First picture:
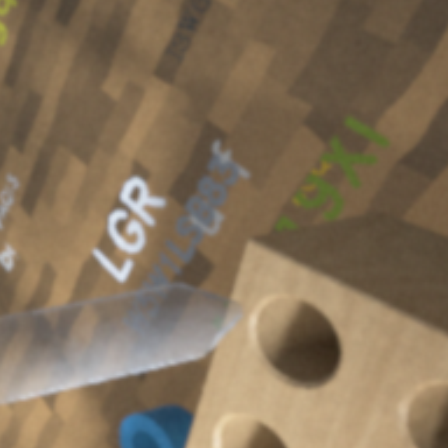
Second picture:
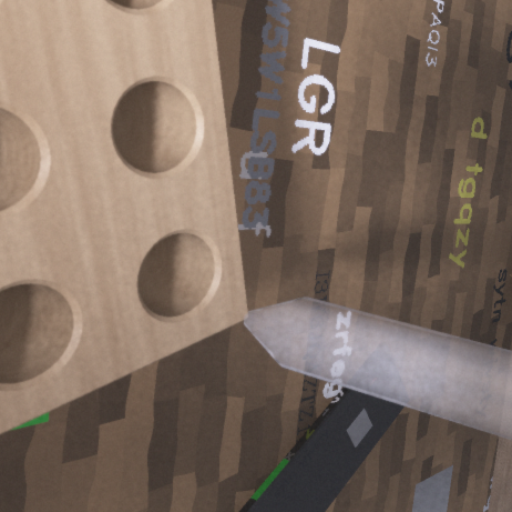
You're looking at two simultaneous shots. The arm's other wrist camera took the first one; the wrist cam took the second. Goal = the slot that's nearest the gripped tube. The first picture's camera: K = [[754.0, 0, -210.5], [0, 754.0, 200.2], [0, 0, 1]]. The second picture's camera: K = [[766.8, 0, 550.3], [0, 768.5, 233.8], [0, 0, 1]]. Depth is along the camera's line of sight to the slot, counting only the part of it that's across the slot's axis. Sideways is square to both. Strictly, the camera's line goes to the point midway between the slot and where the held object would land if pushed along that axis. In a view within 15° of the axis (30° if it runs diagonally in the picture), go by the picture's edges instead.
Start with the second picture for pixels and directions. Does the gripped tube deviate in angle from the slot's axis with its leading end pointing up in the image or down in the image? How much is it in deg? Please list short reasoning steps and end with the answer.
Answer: Leading end at (250, 318)
50 mm back along its center line: (450, 376)
If it were straight, that would be at (444, 382)
The difference has a component of 6.8 px up in the image
At about 5.59 px/mm, that's 6.8 / 5.59 = 1.2 mm
Its back end leans asin(1.2 / 50) = 1° that way, so its leading end points down in the image
=> down, 1°

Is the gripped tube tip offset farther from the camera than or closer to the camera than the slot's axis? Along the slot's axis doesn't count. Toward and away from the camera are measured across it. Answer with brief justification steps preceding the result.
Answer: The second picture: leading end at (250, 318), slot at (181, 276)
The first picture: leading end at (235, 309), slot at (292, 340)
Let g be the gap along the axis, d the offset away from the second picture's camera, and s the offset downward in the second picture
s ≈ 4.1 mm
In the second picture it looks 15.5 mm out along the axis: 0.64 g + 0.77 d - 0.01 s = 15.5
In the first picture it looks -8.7 mm across the axis (down is positive): -0.99 d - 0.15 s = -8.7
Solving: g = 14.5 mm, d = 8.2 mm
=> farther

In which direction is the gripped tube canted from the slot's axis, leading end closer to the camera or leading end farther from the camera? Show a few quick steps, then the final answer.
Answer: If it were straight, the gripped tube would be seen about 45° from end-on
It's seen about 47° from end-on
Its back end leans 47 - 45 = 2° farther from the camera, so its leading end points closer to the camera
=> closer
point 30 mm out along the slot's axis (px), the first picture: (186, 370)
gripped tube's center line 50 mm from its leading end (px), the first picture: (29, 353)
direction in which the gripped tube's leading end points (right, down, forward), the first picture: [0.94, -0.12, 0.31]
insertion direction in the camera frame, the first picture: [0.93, -0.13, 0.35]
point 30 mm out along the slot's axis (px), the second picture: (285, 308)
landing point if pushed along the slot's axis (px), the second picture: (203, 303)
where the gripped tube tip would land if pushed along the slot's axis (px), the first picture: (284, 297)
